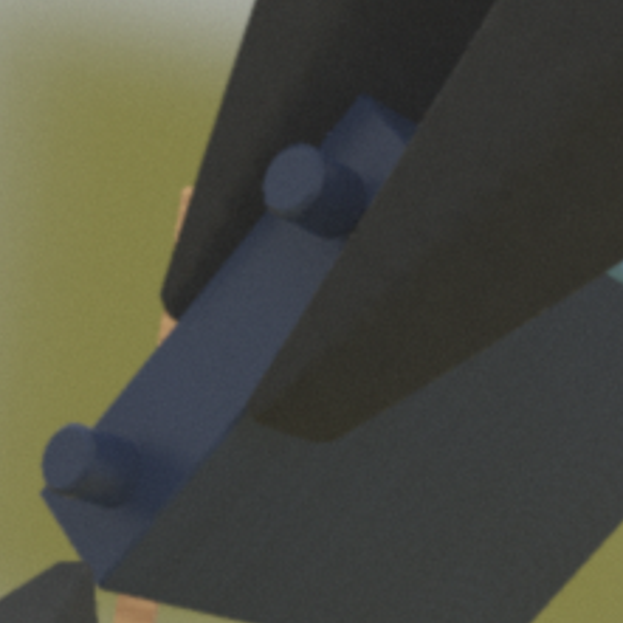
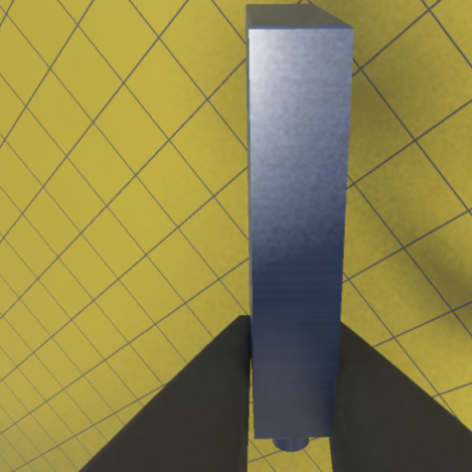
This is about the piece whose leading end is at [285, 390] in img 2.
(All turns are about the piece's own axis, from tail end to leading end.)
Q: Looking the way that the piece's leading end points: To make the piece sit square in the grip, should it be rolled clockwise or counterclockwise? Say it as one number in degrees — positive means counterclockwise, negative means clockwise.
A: -2
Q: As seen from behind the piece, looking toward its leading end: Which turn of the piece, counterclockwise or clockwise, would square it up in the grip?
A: clockwise
